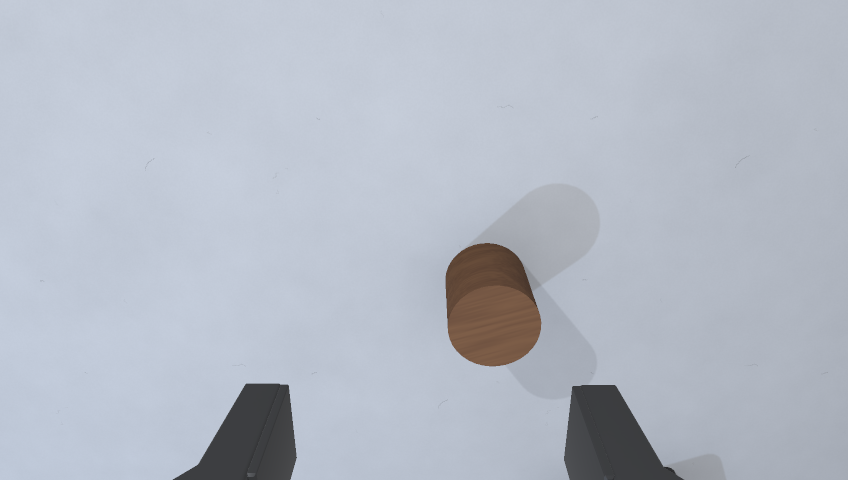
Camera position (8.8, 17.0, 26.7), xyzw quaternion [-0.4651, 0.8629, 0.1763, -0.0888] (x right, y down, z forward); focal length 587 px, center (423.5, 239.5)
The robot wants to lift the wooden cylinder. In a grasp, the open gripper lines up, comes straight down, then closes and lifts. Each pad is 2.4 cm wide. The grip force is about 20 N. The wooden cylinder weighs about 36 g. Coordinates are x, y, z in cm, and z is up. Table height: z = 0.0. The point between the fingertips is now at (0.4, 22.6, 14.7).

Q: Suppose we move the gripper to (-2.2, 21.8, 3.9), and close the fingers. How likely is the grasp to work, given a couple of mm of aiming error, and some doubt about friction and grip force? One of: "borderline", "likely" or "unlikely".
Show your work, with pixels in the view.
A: Open fingertips: (396, 287) and (557, 288)
Their height above the table: 3.9 cm
Way in: clear.
The fingers overlap it by 0.7 cm from their tips.
Width at the pads: 3.8 cm
Once gripped, the pads press on it about 15° from head-on.
Weight: about 36 g
Center of mass: (489, 301), 1.2 cm horizontally from the middle of where it's gripped
The pads can hold that.
Answer: likely
